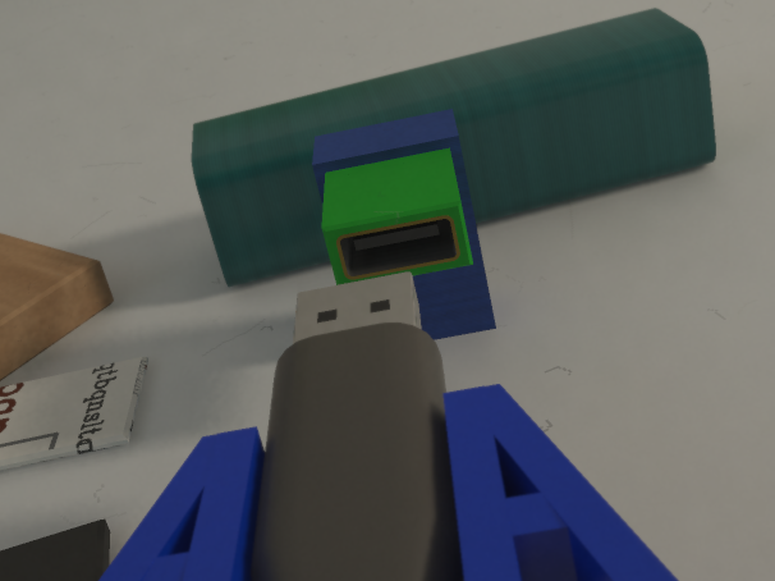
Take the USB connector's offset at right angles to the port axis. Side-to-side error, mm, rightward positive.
-5 mm
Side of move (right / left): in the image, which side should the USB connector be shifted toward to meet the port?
Right
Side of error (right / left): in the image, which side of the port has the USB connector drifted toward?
Left
